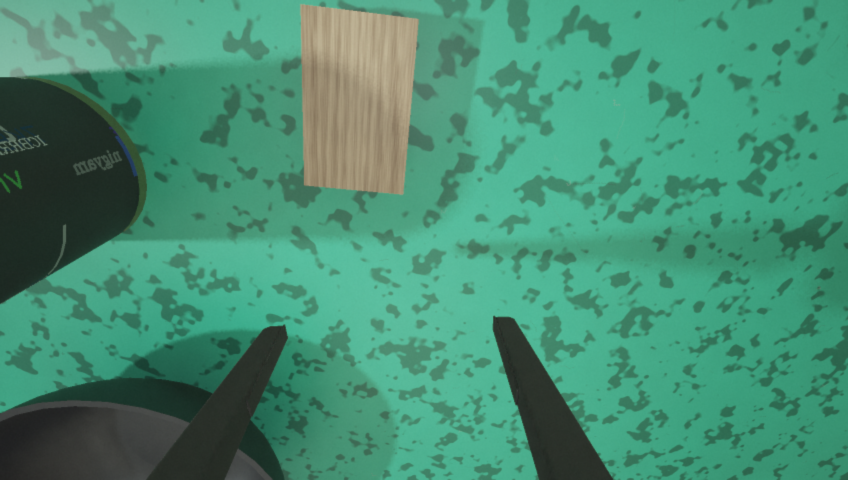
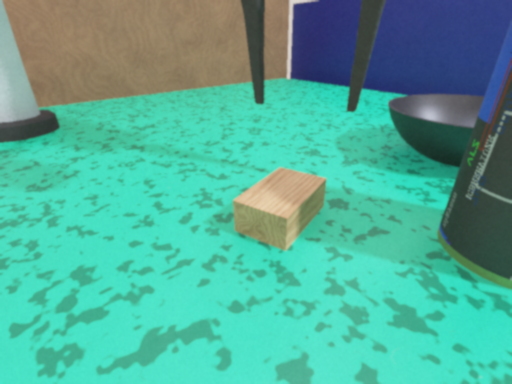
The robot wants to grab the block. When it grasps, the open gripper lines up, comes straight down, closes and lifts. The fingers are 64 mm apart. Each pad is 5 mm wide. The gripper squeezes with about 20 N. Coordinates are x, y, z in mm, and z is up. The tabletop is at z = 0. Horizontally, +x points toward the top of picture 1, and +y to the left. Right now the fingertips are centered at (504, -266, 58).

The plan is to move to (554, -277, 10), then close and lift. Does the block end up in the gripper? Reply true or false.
false

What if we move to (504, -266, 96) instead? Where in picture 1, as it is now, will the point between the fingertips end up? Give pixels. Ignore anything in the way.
(381, 432)

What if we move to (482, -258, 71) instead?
(366, 413)
